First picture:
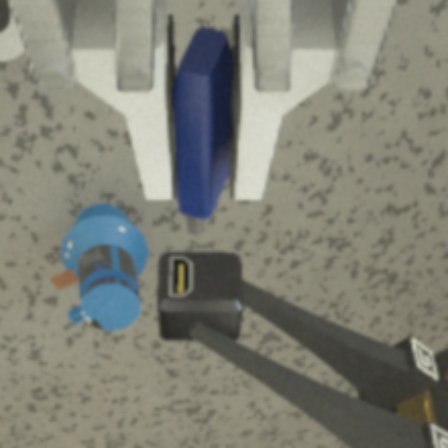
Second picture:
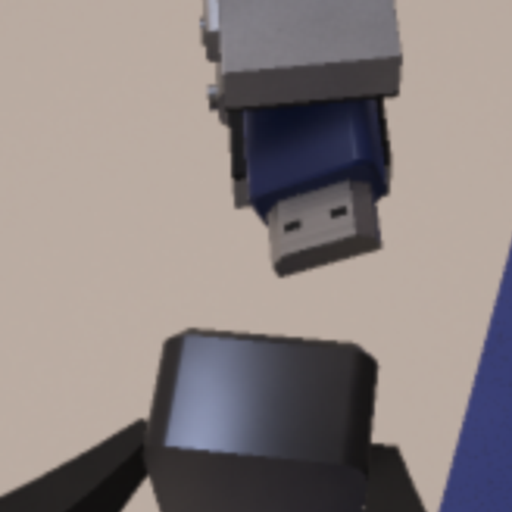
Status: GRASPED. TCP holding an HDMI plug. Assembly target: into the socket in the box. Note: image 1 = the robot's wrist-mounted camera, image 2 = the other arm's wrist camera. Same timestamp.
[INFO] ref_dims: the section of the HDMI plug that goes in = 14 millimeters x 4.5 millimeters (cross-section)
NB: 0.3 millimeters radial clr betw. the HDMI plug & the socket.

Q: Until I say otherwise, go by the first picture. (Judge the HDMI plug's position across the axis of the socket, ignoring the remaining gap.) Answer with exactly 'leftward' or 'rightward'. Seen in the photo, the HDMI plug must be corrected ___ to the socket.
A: leftward

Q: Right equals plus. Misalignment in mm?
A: 6.5 mm

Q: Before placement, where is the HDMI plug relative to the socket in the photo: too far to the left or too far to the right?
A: It's too far to the right.

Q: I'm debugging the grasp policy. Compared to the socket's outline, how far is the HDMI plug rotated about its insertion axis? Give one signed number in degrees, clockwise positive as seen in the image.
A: 20°

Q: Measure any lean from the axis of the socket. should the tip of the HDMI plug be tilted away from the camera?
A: no

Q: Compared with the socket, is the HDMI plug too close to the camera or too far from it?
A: Too far

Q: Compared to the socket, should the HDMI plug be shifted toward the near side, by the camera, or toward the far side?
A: Toward the near side, 4.6 mm.
